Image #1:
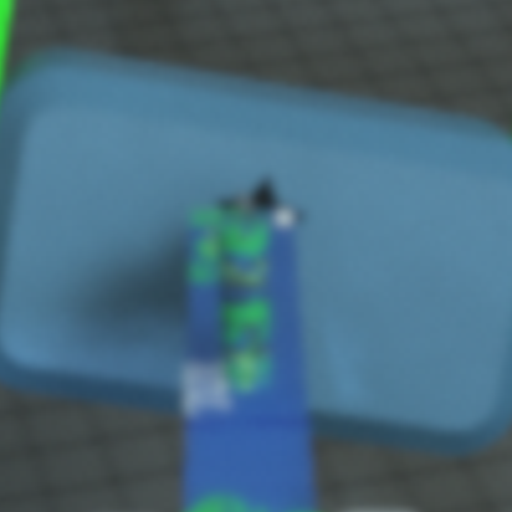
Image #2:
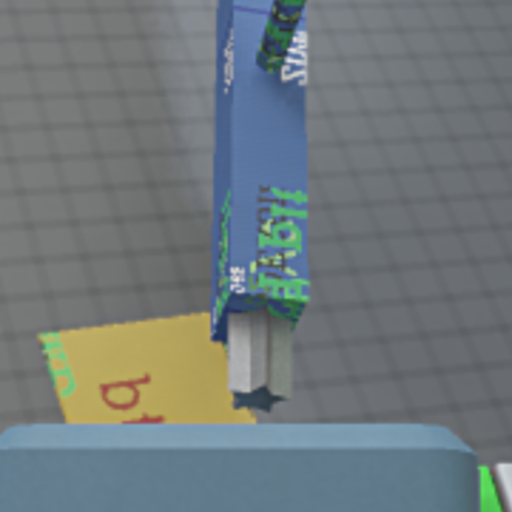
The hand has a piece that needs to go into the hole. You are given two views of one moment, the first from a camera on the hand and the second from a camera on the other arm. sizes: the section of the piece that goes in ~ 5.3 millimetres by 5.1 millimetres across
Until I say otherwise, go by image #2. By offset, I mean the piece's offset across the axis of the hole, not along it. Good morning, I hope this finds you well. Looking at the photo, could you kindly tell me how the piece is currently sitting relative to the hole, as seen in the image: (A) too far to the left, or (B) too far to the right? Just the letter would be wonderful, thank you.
B

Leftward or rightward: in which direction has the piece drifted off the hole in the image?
Rightward

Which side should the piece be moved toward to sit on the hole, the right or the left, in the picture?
left

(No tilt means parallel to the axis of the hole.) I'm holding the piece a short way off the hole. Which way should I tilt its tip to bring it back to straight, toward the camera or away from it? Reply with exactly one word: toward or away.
away

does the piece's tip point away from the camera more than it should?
no

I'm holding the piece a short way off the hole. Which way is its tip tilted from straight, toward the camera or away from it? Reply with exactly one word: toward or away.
toward
